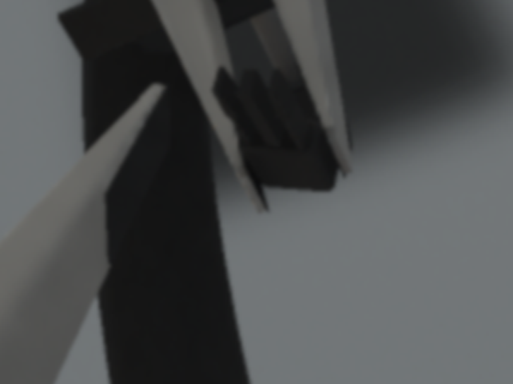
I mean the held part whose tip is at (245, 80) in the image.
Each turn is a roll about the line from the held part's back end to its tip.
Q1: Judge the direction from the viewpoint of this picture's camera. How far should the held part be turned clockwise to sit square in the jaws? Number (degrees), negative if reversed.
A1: -31

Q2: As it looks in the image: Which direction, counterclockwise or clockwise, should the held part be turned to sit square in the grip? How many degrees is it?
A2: Counterclockwise, 31°

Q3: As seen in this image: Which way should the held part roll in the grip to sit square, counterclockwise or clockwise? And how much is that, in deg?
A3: Counterclockwise, 31°
